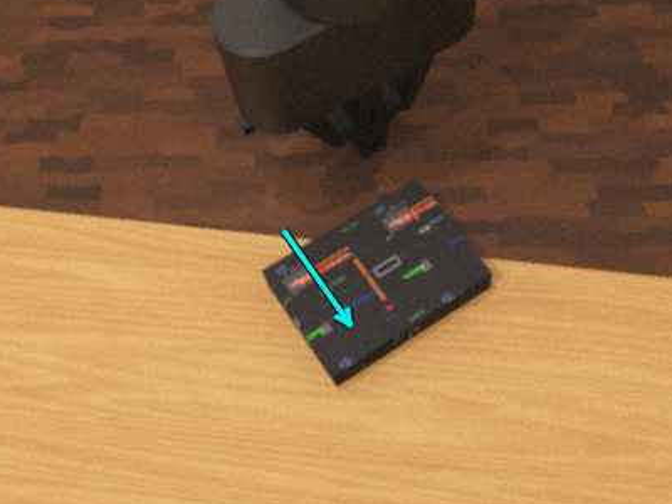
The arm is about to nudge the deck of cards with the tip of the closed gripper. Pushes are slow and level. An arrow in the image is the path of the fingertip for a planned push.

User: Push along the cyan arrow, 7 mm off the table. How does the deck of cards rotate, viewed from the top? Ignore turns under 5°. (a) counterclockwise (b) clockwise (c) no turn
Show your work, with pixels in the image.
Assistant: The push goes from (284, 231) to (349, 323).
In the image, it goes mostly down.
The center of mass is at (377, 279).
The push's line passes left of the center of mass.
Pushing down, left of the center of mass, turns it counterclockwise.
Answer: a
